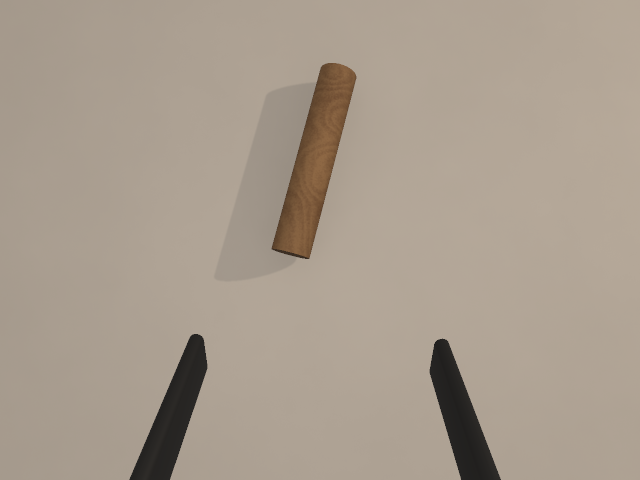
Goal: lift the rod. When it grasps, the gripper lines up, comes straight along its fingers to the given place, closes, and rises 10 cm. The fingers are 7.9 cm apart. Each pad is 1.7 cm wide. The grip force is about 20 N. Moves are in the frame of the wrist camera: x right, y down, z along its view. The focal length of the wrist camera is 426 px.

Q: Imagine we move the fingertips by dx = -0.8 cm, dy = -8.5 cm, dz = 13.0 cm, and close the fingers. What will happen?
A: It slips out of the fingers as they lift.
